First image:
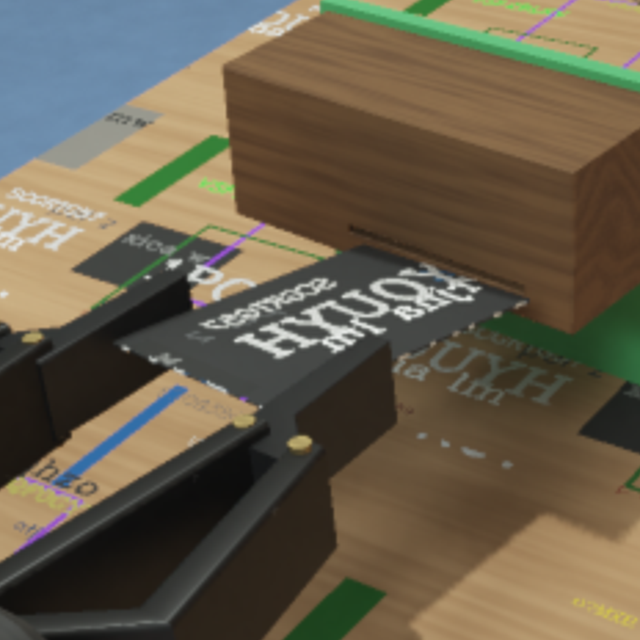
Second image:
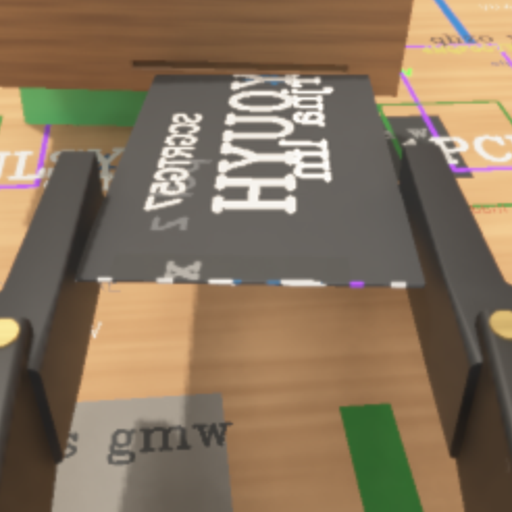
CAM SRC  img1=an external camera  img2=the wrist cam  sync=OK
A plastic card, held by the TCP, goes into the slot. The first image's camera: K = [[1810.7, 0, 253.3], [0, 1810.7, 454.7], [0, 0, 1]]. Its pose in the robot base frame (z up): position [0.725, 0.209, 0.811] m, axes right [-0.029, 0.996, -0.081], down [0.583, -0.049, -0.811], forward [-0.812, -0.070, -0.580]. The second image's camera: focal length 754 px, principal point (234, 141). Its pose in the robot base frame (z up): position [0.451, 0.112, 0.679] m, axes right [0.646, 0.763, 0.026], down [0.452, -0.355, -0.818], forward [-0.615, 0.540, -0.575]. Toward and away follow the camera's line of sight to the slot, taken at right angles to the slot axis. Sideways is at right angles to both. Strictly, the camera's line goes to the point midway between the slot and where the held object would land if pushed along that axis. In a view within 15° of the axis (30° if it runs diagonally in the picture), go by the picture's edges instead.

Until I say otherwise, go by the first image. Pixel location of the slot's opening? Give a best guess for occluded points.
(433, 258)

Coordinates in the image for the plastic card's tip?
(444, 271)

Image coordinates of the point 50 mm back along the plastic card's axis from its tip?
(304, 329)

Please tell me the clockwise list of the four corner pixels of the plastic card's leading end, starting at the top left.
(368, 244), (525, 296), (525, 300), (368, 248)

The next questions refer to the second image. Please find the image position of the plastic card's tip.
(261, 75)

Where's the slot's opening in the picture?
(240, 67)

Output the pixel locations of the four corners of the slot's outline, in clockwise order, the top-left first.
(134, 61), (345, 66), (344, 73), (134, 68)

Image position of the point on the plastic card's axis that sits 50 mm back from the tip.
(254, 170)

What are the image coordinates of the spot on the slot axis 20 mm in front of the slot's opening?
(240, 109)

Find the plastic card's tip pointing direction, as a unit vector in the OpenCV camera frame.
[0.06, -0.45, 0.89]

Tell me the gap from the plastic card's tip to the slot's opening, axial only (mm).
2.5 mm

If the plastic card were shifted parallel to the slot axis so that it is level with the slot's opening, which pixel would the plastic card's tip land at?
(260, 70)

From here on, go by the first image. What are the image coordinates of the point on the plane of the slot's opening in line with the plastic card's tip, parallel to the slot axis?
(450, 267)

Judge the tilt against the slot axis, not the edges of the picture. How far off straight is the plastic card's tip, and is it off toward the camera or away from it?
3°, away from the camera

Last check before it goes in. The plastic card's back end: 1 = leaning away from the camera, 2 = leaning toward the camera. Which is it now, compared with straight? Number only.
2

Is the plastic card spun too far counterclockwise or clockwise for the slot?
Counterclockwise

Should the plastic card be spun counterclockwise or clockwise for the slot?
Clockwise

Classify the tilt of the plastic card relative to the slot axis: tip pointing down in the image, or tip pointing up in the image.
down

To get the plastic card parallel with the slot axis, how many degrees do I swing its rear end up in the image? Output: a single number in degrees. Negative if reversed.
-8

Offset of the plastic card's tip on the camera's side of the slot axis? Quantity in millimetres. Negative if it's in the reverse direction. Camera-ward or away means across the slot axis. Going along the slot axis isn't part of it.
3.4

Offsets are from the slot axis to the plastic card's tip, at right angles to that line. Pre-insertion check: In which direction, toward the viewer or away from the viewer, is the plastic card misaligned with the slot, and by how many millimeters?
Toward the viewer, 3.4 mm

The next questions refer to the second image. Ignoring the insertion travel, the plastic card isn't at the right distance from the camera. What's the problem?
It's too far from the camera.

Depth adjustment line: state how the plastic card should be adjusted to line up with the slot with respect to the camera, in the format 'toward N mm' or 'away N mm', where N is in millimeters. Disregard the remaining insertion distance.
toward 1.1 mm
